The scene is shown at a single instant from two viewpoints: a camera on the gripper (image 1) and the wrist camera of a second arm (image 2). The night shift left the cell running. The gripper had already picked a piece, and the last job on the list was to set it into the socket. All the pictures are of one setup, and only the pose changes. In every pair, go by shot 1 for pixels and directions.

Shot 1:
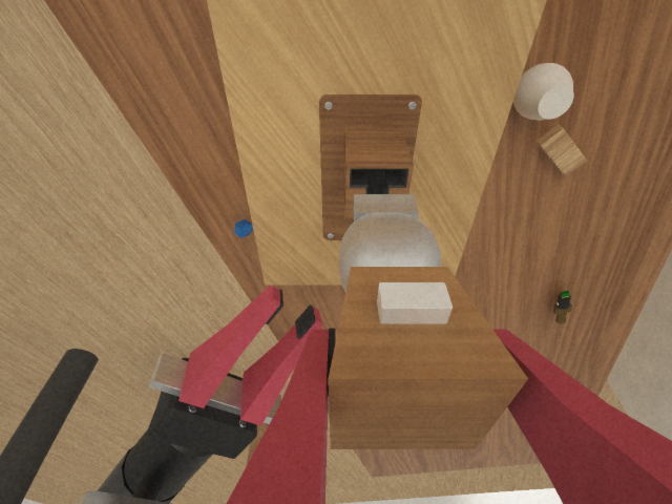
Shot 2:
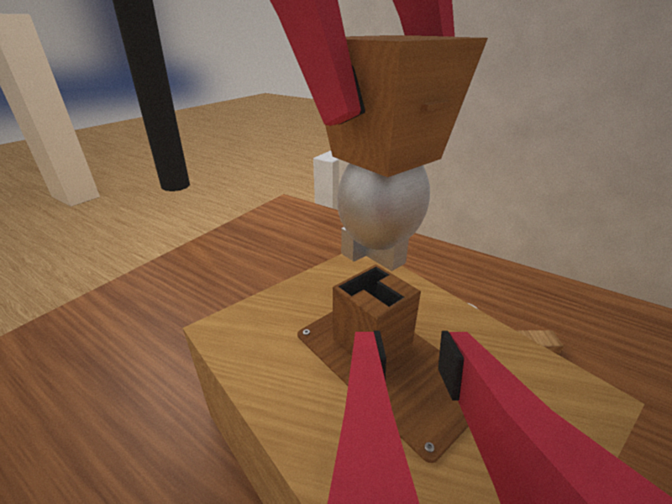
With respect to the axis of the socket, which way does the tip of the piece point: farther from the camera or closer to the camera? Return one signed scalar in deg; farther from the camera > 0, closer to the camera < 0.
0.0
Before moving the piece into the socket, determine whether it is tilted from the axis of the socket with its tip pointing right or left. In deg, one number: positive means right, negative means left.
0.0
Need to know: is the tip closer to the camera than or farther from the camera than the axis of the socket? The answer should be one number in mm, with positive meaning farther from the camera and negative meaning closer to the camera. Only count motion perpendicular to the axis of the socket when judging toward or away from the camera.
0.0
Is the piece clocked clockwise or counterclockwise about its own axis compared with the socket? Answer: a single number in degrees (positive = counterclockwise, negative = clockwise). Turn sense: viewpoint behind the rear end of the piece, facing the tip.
0.0
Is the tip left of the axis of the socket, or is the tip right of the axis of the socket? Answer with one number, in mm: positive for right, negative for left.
0.0
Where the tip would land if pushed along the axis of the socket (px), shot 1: [377, 193]

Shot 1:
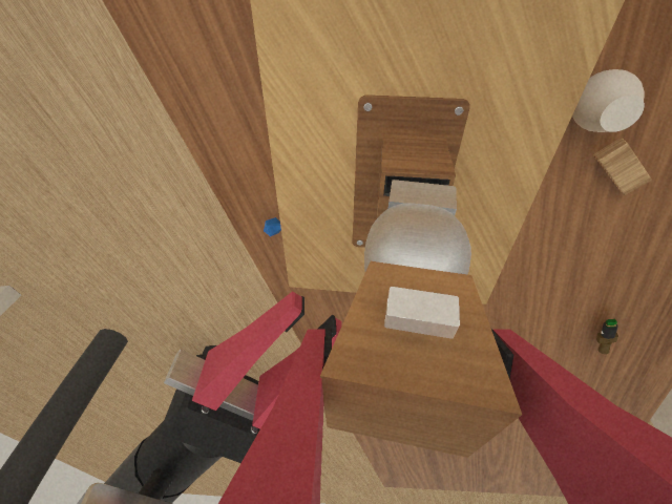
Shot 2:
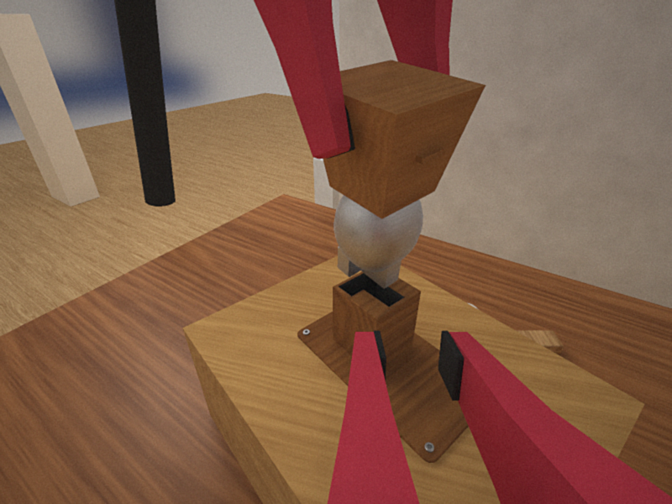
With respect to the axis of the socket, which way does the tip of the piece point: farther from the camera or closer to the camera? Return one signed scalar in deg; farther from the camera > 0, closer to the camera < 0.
-5.5
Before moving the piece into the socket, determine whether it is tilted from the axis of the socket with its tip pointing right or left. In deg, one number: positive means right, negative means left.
6.1
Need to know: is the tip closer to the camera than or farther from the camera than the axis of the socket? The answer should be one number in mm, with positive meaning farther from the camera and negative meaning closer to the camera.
-4.5
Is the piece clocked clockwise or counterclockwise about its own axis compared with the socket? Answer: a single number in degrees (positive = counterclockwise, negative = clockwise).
0.0
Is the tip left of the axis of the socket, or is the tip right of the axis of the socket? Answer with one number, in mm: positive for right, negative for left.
2.7
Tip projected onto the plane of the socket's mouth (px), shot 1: [417, 195]

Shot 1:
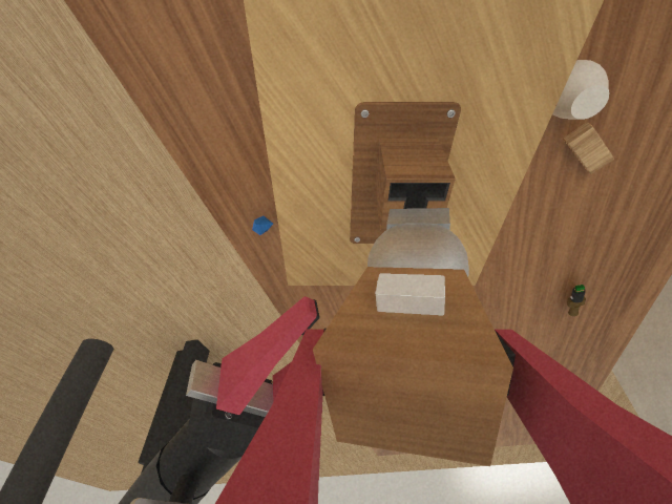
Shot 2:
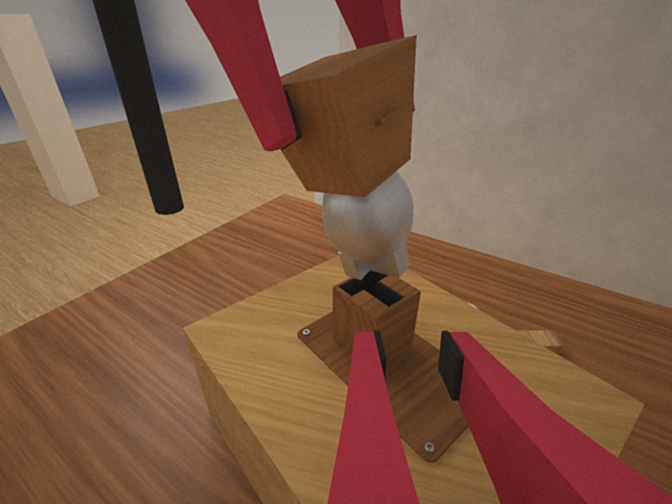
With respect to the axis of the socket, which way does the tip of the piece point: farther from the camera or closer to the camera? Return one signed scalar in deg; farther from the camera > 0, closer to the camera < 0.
13.3
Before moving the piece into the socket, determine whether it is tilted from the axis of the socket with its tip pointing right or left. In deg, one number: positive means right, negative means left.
8.8
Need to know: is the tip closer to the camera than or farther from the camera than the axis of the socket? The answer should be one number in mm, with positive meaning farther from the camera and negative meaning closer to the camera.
2.9
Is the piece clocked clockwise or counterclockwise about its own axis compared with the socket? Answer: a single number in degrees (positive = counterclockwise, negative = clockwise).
9.2
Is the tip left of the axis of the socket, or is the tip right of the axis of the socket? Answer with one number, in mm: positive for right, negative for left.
-1.4
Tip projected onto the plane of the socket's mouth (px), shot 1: [413, 211]

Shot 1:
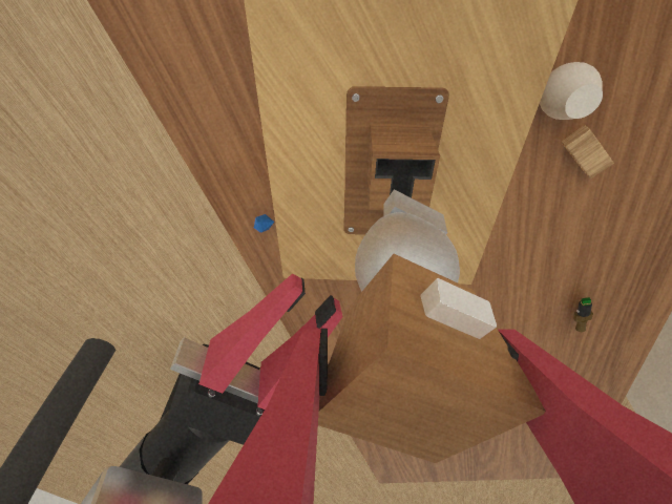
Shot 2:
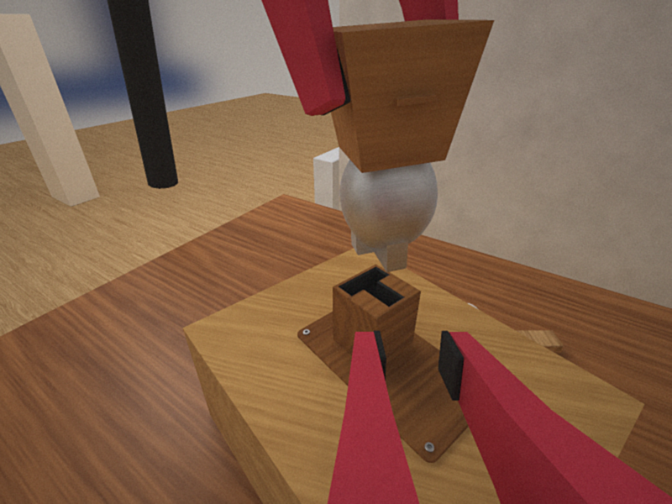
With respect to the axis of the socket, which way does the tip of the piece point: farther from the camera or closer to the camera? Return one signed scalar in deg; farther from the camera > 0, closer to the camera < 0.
1.9
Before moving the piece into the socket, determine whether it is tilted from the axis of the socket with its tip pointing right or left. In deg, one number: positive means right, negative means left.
3.0
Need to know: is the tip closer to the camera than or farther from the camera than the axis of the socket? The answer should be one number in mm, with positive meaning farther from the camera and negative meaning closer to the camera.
5.4
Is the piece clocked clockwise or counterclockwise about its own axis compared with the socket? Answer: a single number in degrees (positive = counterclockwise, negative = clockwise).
-26.0
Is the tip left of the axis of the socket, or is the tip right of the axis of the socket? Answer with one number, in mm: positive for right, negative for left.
-2.9
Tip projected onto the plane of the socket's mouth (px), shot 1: [398, 194]
